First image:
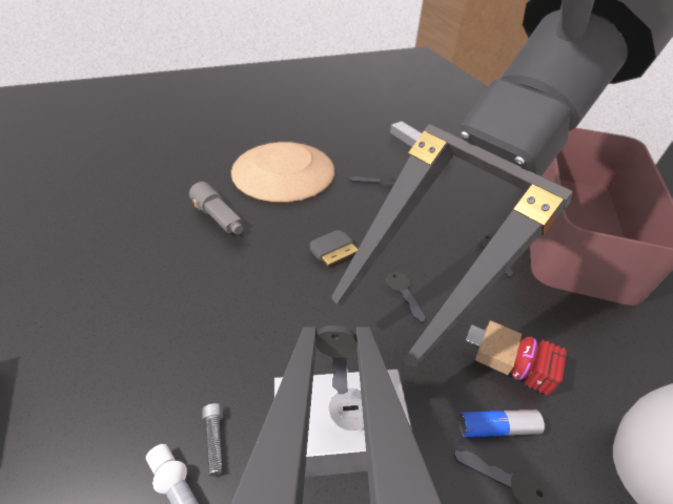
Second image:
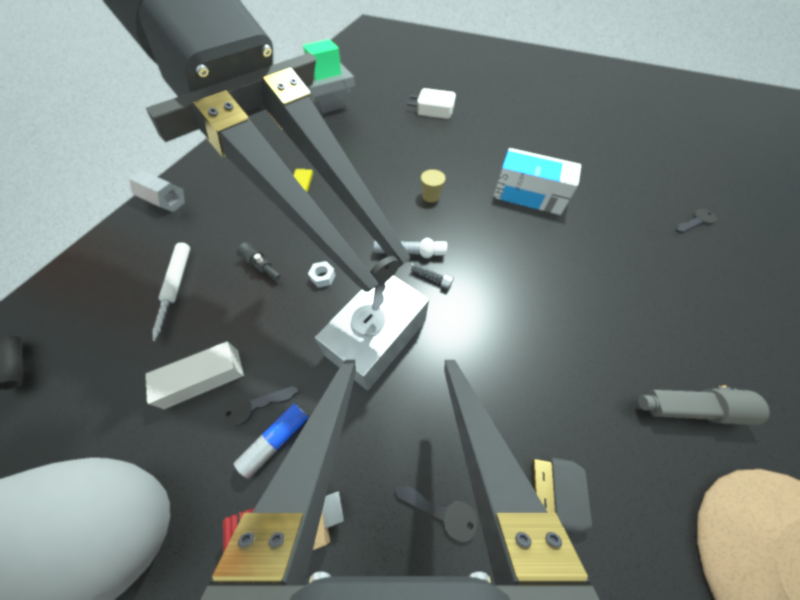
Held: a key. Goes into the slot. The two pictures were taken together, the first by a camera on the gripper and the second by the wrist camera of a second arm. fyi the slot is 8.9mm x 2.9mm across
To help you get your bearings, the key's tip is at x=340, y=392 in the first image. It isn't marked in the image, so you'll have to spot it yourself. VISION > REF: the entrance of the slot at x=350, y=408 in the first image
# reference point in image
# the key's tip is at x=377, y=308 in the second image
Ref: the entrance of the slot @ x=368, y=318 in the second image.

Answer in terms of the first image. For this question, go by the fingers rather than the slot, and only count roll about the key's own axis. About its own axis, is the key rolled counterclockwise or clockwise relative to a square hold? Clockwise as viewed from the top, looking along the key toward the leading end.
clockwise
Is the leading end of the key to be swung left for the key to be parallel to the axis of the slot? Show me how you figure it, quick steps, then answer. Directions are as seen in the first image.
Leading end at x=340, y=392
50 mm back along its center line: x=335, y=333
If it were straight, that would be at x=345, y=342
The difference has a component of 11.4 px left
At about 2.15 px/mm, that's 11.4 / 2.15 = 5.3 mm
Its top leans asin(5.3 / 50) = 6° that way, so its leading end points right
So: yes
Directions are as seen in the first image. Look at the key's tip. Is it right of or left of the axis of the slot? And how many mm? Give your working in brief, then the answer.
Leading end at x=340, y=392, slot at x=350, y=408
Gap along the axis ≈ 11.3 mm
Pushed straight in, it lands at x=339, y=401
Its miss has a component of 11.5 px left
Scale that way ≈ 1.77 px/mm
Offset = 11.5 / 1.77 = 6.5 mm
So: left, 6.5 mm
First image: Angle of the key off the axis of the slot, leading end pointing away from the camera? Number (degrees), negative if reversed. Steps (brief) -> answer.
Leading end at x=340, y=392
50 mm back along its center line: x=335, y=333
If it were straight, that would be at x=345, y=342
The difference has a component of 8.7 px away from the camera
At about 1.84 px/mm, that's 8.7 / 1.84 = 4.7 mm
Its top leans asin(4.7 / 50) = 5° that way, so its leading end points towards the camera
So: -5
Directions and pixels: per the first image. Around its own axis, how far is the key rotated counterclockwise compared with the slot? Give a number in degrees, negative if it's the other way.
-13
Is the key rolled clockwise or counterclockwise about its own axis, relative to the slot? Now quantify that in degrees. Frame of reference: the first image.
clockwise, 13°
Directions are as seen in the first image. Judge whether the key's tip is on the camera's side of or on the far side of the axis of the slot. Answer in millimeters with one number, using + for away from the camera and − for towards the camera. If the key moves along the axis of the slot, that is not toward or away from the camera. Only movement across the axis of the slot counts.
2.9
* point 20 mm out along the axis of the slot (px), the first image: x=353, y=391
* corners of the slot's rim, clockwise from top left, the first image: x=342, y=406, x=358, y=405, x=358, y=410, x=343, y=411
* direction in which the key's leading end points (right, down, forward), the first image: [0.05, 0.78, 0.63]
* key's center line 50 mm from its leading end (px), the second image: x=384, y=265
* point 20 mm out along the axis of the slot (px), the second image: x=365, y=304
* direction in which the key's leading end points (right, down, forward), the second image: [-0.15, 0.51, 0.85]
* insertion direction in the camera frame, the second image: [-0.01, 0.52, 0.86]
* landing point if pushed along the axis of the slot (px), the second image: x=377, y=316
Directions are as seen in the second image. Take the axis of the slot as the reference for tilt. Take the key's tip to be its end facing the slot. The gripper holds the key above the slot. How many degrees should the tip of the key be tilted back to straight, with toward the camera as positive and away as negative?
+2°
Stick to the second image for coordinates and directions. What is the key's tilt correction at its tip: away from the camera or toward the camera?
The tip needs 2° toward the camera.
